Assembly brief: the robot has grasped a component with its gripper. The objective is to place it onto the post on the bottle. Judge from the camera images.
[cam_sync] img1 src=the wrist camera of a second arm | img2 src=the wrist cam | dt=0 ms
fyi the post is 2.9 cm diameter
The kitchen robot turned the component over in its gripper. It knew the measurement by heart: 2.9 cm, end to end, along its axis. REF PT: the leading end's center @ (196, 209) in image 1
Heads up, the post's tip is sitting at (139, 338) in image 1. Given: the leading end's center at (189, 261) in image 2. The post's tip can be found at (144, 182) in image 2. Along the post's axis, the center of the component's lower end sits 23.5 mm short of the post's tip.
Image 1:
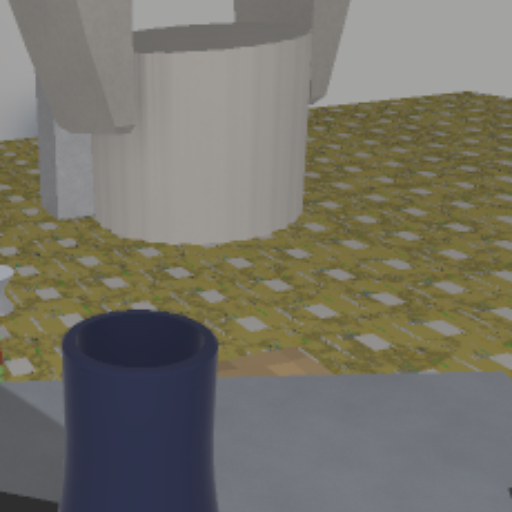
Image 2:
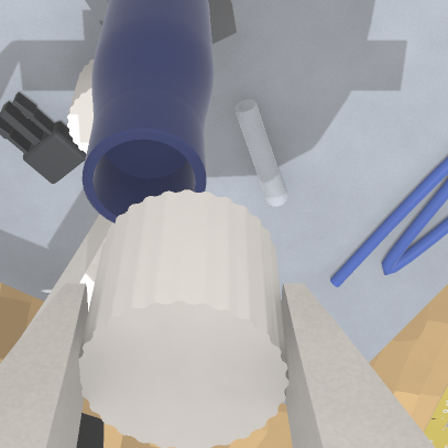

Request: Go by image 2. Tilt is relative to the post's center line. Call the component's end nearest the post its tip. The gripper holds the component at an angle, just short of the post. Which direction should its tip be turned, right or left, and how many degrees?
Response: Left, 3 degrees
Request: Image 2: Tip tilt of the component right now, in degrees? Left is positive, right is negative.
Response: -3°
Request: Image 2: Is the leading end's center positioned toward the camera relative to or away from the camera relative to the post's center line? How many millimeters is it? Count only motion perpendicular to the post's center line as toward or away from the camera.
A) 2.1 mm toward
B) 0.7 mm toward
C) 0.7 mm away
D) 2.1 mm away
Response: D
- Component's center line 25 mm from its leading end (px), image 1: (196, 62)
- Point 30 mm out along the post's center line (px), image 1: (140, 179)
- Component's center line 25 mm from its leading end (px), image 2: (183, 360)
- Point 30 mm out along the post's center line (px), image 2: (136, 273)
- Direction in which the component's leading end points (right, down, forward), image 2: [0.05, -0.45, 0.89]
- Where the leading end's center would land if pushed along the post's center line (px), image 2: (188, 191)
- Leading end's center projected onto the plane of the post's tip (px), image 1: (191, 330)
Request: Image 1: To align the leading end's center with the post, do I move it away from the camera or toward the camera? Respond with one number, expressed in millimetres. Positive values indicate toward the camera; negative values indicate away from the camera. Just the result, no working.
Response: 4.2
